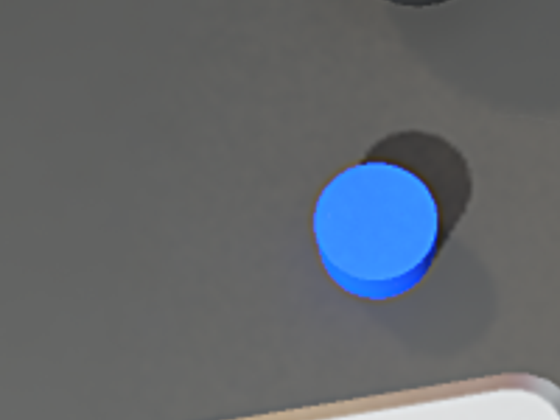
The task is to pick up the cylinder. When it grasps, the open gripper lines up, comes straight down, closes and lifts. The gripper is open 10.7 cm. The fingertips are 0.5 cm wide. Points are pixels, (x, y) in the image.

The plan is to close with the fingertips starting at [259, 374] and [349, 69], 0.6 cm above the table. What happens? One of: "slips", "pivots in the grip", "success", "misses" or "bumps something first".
misses
